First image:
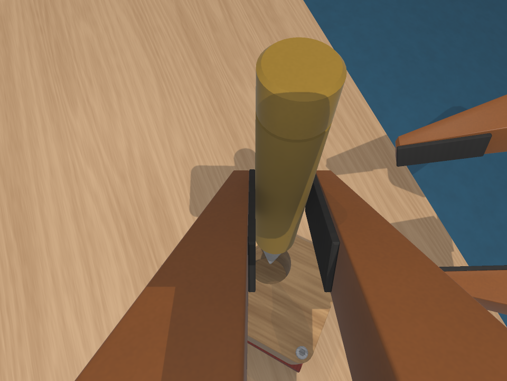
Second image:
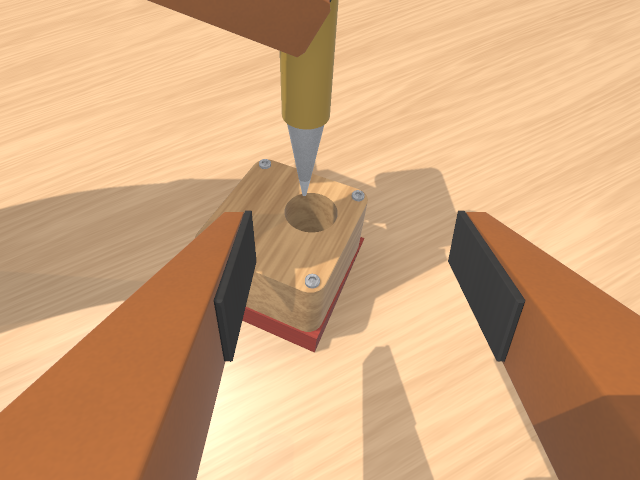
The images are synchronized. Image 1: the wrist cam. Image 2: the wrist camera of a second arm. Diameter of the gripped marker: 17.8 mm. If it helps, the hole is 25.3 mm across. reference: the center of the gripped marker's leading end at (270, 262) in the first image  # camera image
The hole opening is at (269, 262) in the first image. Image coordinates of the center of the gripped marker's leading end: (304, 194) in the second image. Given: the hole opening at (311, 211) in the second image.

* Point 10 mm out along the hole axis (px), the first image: (270, 257)
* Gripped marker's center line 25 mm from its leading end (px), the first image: (272, 247)
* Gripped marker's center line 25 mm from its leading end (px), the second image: (305, 151)
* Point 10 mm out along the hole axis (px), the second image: (311, 197)
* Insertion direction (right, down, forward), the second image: [-0.05, 0.62, 0.78]
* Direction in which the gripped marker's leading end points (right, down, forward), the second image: [-0.04, 0.62, 0.78]
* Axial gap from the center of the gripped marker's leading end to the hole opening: 11.5 mm
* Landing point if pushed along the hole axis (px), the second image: (303, 211)
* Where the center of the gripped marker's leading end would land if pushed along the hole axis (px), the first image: (269, 268)
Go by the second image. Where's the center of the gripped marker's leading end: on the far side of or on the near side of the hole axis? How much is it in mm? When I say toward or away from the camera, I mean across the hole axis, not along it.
0.2 mm to the near side
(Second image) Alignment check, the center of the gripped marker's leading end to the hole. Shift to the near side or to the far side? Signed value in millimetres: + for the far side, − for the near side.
0.2
